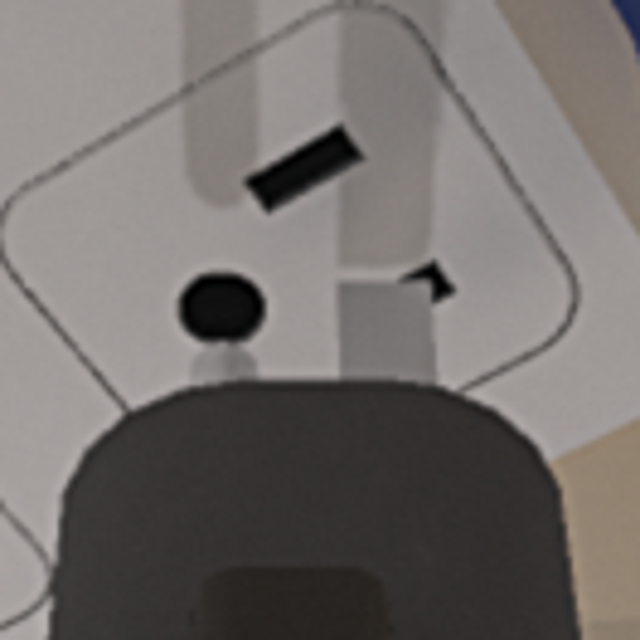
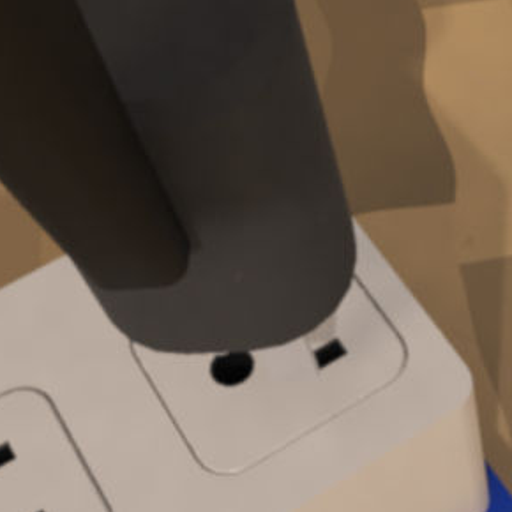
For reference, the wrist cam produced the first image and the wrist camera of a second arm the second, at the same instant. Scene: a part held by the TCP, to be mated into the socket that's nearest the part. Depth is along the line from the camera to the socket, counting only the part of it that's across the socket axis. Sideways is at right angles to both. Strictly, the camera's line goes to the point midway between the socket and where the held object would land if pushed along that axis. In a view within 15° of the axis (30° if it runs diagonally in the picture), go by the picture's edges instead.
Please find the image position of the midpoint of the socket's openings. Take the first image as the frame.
(290, 271)
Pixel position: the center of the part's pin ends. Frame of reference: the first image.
(308, 366)
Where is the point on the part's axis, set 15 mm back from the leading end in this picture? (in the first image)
(310, 501)
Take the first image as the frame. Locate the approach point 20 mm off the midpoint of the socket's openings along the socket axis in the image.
(292, 443)
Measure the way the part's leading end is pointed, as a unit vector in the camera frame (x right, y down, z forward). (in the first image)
[0.00, -0.70, 0.71]
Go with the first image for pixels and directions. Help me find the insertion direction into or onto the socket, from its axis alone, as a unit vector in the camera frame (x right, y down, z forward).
[0.00, -0.70, 0.71]
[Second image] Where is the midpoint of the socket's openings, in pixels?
(267, 346)
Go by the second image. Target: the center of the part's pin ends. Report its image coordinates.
(263, 340)
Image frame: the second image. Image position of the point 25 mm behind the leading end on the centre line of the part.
(219, 238)
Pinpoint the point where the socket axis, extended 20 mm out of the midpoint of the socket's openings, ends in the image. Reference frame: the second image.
(235, 271)
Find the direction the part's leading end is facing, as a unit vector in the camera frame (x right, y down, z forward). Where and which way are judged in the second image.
[0.04, 0.50, 0.86]
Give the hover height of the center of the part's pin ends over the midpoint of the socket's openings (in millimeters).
7 mm
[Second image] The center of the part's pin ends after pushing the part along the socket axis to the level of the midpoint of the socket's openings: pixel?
(274, 364)
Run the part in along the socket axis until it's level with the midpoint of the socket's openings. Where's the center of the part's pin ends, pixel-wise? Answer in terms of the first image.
(307, 308)
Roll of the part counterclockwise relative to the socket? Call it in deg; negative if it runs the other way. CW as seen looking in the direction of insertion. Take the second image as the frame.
-32
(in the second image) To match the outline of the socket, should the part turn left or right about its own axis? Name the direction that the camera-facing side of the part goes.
Right
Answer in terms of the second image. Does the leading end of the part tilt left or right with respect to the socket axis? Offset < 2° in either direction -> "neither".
neither
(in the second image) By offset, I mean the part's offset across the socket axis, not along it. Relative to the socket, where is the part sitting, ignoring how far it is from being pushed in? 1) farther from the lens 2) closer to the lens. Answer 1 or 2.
2
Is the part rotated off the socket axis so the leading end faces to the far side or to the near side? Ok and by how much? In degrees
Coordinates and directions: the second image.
0°
